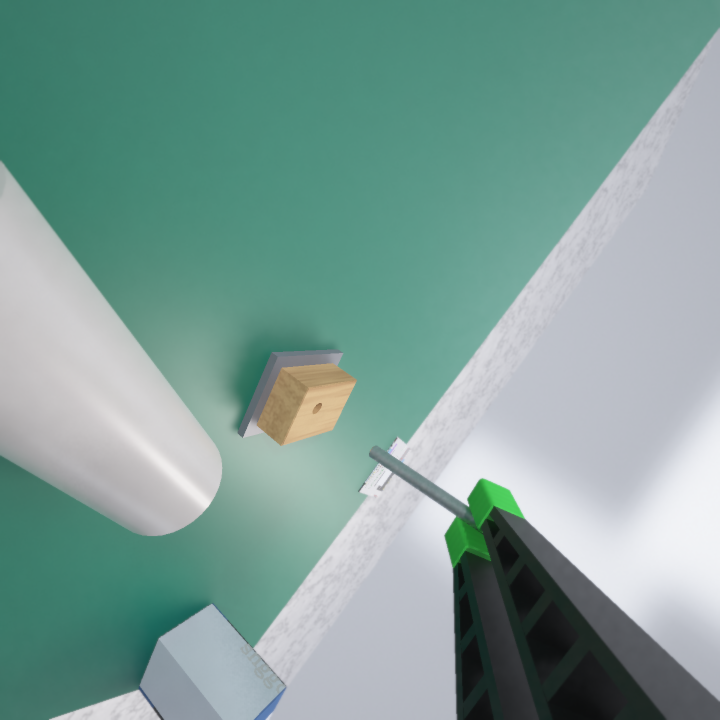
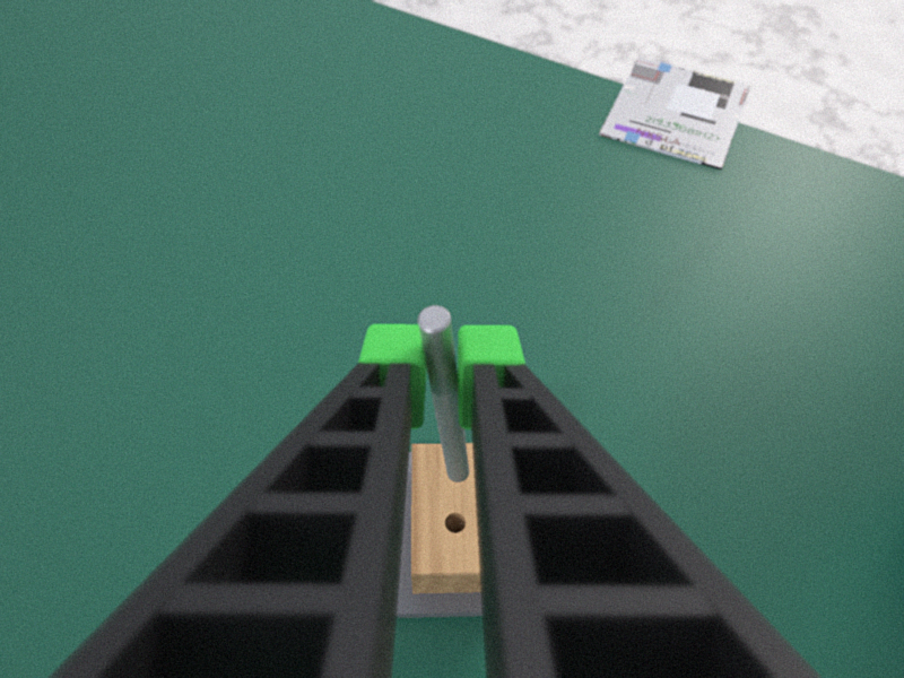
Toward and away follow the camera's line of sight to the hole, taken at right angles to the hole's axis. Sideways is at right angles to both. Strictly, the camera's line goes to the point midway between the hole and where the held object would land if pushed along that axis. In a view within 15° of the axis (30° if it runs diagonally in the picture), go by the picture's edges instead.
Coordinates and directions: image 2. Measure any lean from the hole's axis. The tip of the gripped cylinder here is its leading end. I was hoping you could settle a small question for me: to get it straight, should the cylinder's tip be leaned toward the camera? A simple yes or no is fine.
Yes
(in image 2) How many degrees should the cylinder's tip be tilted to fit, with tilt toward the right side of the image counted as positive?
-5°
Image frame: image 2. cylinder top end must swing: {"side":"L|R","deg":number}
{"side":"R","deg":5}
